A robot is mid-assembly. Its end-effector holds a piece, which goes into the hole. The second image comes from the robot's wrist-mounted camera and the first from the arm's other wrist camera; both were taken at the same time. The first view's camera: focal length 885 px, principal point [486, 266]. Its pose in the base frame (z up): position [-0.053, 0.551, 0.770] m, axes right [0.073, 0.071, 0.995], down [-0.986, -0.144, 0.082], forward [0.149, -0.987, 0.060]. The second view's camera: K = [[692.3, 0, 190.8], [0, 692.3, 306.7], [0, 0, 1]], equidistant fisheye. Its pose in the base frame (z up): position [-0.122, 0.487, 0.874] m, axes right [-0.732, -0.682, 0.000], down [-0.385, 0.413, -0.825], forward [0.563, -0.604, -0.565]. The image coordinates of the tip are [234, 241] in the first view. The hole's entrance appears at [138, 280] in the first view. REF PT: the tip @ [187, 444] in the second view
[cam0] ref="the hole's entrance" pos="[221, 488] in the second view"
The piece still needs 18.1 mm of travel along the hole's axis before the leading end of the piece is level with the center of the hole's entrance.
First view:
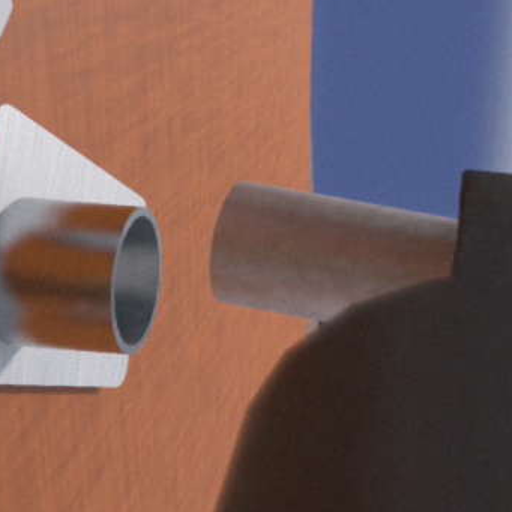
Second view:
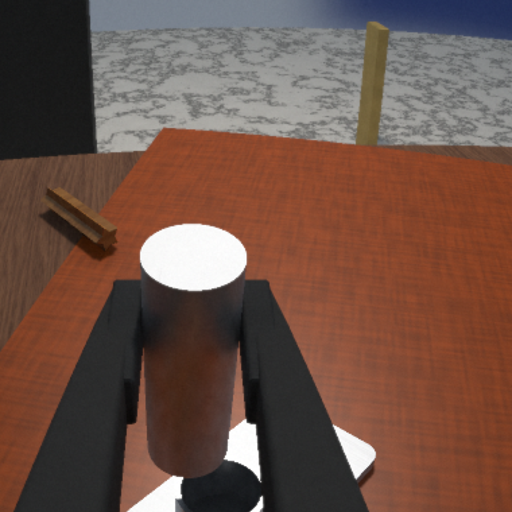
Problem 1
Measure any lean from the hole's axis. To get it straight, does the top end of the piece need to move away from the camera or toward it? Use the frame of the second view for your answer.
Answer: Away
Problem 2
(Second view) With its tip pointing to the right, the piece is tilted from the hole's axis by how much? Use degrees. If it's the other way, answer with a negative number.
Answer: -1
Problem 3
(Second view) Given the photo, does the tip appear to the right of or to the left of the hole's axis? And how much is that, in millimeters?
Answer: left, 10.0 mm
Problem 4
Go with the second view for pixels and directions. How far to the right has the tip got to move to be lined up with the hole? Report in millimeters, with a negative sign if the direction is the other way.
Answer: 10.0
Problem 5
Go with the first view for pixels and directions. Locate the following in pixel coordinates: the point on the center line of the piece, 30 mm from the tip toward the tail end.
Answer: [393, 271]
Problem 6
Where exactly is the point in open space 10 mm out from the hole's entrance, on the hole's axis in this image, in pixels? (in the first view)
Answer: [192, 285]
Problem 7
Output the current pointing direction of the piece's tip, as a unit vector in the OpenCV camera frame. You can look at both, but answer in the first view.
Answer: [-0.98, -0.18, 0.05]
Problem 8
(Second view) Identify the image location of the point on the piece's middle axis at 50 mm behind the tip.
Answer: [191, 315]
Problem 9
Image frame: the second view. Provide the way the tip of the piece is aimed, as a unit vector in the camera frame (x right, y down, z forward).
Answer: [-0.02, 0.74, 0.68]
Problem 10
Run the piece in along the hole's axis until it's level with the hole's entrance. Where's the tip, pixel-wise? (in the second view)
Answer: [187, 486]
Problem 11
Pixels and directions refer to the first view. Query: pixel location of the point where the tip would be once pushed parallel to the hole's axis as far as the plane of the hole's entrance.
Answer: [133, 233]
